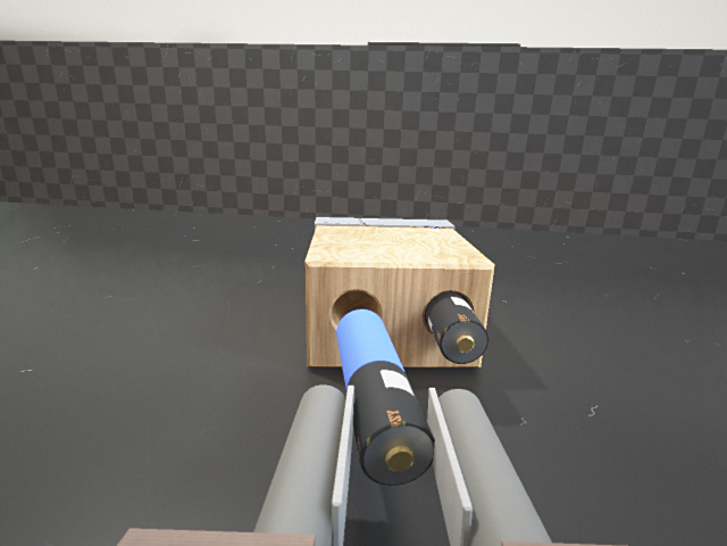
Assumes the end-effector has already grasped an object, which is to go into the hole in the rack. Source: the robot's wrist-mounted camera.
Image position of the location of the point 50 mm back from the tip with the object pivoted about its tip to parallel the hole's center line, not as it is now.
[369, 457]

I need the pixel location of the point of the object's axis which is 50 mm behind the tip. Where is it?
[399, 456]

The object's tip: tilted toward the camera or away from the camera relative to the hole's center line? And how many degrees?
Toward, 1°

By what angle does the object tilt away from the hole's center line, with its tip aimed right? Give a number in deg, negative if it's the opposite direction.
-6

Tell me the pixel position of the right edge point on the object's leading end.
[383, 328]

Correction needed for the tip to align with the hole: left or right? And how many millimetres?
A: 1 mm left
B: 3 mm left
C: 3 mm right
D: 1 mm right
A

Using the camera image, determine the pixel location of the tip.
[360, 331]

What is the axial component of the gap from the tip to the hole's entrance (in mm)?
12 mm

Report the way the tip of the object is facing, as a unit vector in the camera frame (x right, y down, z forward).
[-0.16, -0.31, 0.94]

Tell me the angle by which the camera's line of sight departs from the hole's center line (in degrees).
24°

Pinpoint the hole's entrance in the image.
[355, 313]

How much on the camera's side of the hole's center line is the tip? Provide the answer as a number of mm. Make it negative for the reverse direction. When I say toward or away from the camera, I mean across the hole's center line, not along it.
0

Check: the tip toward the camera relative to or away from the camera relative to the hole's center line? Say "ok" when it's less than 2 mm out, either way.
ok

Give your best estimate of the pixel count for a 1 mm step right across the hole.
3.1
